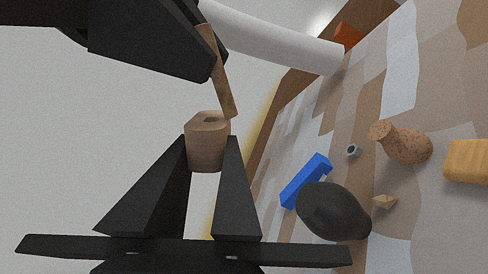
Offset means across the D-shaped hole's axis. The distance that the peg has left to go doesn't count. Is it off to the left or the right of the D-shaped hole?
right
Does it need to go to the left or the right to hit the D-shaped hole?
left
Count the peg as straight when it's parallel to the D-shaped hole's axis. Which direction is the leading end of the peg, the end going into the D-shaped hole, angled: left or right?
right
